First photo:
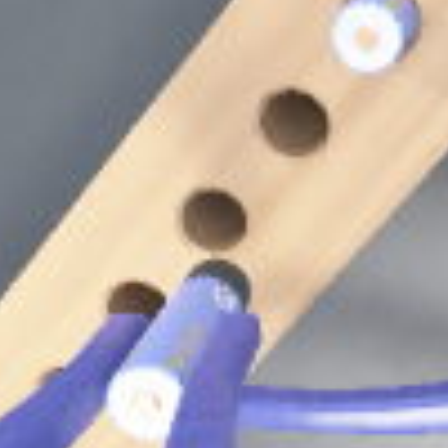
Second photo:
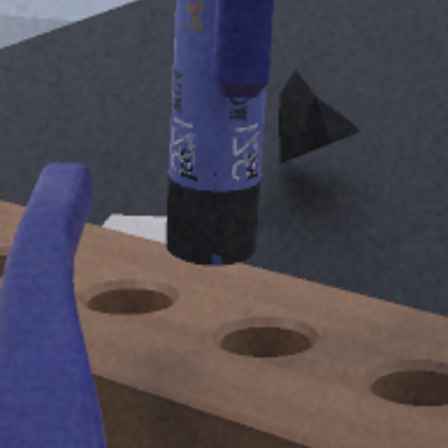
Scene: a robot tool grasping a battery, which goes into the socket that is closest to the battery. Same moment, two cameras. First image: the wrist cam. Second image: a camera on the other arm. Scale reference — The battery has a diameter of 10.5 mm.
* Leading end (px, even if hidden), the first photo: (218, 289)
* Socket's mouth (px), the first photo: (212, 223)
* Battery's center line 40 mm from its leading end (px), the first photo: (155, 390)
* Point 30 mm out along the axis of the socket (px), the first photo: (156, 290)
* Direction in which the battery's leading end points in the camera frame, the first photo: [-0.01, -0.34, 0.94]
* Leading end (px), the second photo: (210, 249)
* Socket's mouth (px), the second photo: (265, 336)
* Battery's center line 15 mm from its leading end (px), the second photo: (217, 127)
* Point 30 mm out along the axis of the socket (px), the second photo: (266, 95)
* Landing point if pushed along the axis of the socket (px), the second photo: (211, 349)
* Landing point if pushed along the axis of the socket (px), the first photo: (238, 261)

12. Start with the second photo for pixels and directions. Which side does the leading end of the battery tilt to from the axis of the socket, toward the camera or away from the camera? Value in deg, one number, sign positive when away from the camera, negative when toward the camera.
+4

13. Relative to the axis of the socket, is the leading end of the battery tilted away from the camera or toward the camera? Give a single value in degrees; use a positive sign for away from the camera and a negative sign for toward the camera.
+4

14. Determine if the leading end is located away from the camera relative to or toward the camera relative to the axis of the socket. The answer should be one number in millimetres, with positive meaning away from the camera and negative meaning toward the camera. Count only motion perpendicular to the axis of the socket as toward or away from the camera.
-4.1

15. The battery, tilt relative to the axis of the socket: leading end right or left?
Left

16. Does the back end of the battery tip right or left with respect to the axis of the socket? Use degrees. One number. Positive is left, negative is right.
-3

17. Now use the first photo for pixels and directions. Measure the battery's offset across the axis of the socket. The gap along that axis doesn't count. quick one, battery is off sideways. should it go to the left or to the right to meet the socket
to the left
